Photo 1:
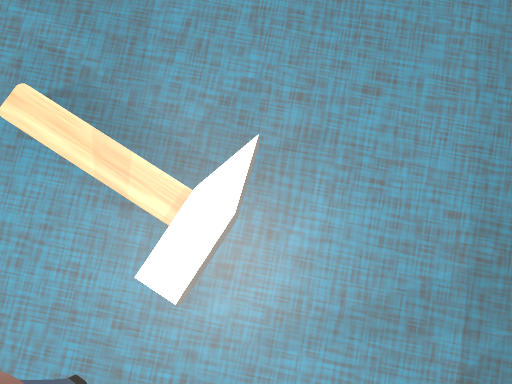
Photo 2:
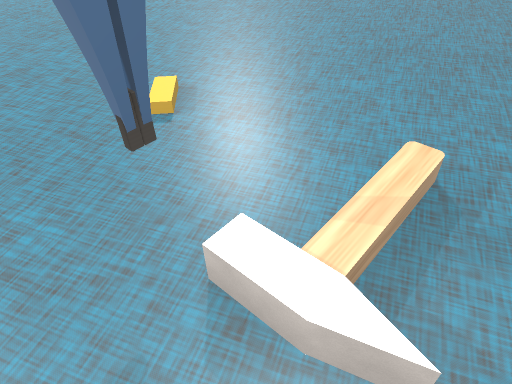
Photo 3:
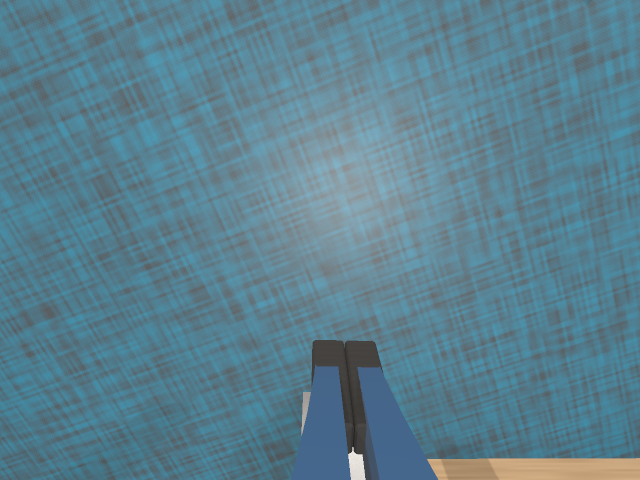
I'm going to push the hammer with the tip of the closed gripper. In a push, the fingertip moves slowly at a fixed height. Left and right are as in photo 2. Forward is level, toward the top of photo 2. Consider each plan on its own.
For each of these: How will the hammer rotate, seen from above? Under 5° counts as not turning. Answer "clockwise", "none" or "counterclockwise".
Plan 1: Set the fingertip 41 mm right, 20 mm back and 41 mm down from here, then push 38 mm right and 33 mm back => none
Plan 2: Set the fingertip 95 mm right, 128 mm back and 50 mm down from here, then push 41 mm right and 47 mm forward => counterclockwise
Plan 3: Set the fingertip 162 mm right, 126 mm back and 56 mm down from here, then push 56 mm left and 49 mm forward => clockwise
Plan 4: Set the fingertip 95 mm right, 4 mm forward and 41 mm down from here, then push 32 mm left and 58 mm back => counterclockwise
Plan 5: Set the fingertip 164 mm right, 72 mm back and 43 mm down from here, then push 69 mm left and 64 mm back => clockwise
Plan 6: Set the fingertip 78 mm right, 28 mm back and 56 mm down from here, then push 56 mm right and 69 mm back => clockwise
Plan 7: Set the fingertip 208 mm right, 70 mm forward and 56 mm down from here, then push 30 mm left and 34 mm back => none
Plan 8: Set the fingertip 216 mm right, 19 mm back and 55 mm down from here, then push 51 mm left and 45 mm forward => counterclockwise
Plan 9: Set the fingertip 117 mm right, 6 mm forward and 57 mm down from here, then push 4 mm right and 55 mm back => clockwise
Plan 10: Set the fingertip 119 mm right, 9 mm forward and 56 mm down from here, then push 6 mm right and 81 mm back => clockwise
